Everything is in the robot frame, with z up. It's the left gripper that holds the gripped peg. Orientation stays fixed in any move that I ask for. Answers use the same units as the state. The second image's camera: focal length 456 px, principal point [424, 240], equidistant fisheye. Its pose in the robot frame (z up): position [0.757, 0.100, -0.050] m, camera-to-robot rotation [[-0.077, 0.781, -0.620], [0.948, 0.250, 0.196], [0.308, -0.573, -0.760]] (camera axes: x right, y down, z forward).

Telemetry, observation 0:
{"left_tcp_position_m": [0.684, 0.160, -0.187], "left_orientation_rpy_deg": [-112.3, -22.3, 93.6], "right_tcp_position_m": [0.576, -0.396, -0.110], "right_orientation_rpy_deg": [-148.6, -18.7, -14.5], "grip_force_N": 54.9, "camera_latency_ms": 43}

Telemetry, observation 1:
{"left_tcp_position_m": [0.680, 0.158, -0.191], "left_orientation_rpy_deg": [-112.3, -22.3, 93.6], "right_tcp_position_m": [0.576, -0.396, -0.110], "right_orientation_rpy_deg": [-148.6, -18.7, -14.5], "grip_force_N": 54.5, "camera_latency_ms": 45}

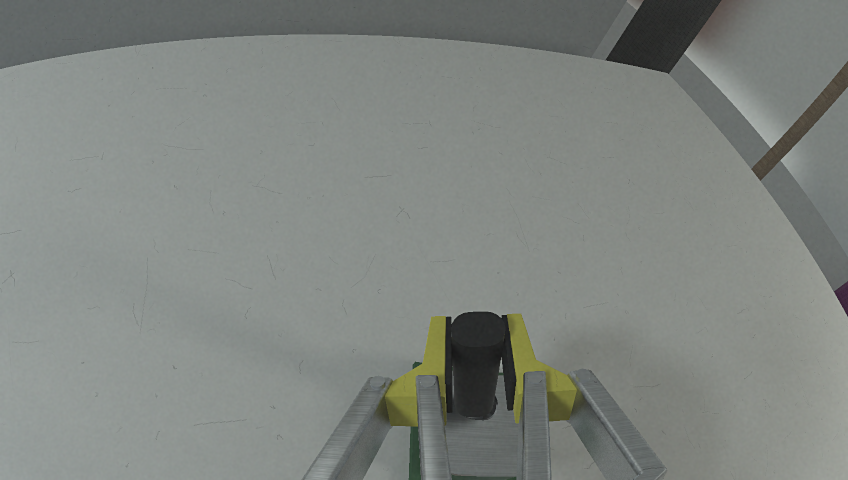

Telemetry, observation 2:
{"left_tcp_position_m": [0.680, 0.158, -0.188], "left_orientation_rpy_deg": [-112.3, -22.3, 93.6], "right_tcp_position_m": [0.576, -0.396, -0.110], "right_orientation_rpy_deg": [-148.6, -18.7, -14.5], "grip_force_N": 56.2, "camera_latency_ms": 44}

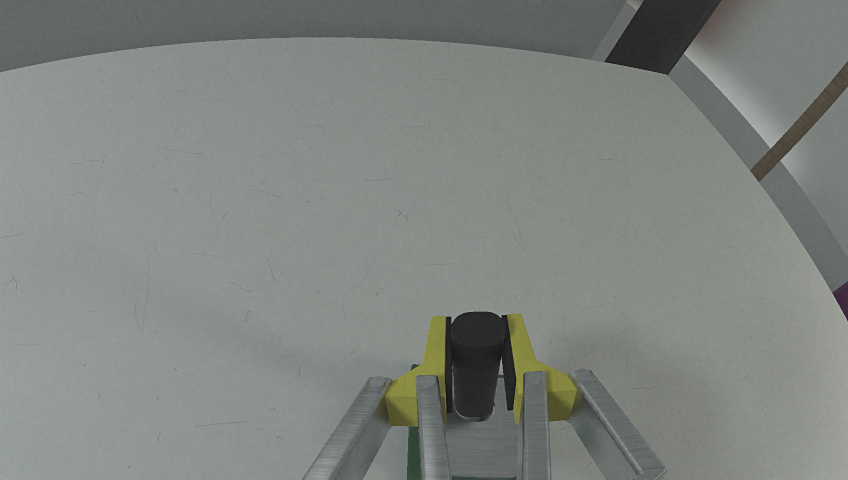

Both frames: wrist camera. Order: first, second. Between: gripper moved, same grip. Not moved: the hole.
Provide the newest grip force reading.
56.2 N
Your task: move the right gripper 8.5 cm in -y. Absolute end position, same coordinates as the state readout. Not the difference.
[0.576, -0.481, -0.110]
